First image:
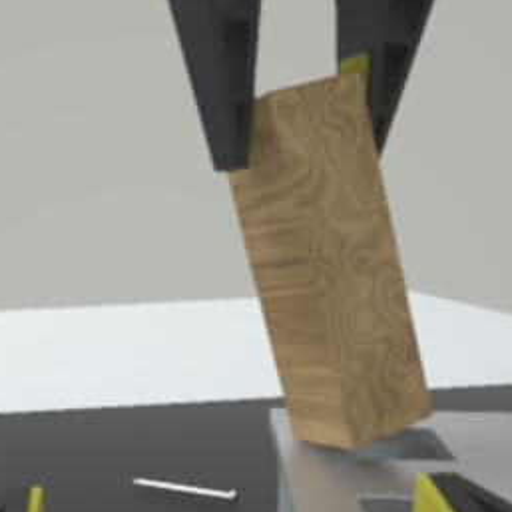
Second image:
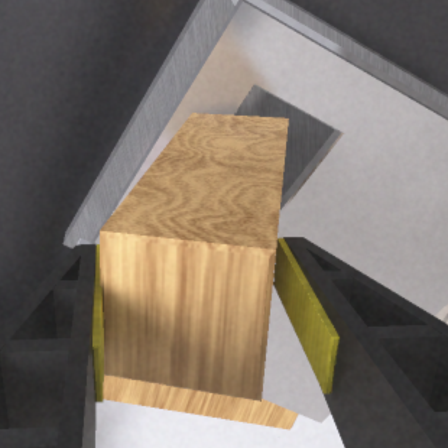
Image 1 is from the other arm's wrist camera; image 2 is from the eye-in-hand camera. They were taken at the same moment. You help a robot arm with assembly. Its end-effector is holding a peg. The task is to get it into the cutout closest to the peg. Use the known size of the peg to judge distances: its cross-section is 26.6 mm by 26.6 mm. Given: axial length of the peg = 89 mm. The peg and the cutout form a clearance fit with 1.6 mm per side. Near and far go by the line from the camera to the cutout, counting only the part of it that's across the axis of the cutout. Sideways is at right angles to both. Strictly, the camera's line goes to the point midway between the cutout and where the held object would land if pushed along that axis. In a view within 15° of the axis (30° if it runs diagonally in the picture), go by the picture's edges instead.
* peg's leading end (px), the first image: (361, 428)
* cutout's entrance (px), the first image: (389, 441)
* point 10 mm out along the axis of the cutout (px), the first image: (392, 406)
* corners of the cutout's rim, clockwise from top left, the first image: (327, 425), (431, 427), (458, 460), (341, 457)
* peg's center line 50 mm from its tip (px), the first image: (319, 247)
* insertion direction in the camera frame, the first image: [0.00, 0.96, 0.28]
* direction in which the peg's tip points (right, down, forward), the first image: [0.27, 0.94, 0.21]
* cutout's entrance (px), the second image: (268, 152)
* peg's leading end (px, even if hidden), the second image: (236, 160)
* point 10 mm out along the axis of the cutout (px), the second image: (274, 167)
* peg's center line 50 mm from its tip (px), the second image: (213, 226)
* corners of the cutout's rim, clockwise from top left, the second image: (254, 86), (341, 133), (281, 210), (198, 169)
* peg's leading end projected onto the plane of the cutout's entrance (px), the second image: (234, 152)
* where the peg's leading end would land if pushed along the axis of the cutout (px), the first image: (360, 446)
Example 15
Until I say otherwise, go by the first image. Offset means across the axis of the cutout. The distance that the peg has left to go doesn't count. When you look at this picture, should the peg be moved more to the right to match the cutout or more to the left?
right
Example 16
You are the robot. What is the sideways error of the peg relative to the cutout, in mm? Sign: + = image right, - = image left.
-7 mm
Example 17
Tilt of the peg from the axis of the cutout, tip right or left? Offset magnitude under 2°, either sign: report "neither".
right
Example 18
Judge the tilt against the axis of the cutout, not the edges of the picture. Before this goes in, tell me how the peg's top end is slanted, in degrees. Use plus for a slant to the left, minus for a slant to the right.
+16°
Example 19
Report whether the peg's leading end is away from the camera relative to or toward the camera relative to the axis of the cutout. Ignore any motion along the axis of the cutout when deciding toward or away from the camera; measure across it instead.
toward
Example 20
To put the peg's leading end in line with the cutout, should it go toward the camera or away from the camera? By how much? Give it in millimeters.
away, 7 mm
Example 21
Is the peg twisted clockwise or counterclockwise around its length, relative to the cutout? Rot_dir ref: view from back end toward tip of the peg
counterclockwise
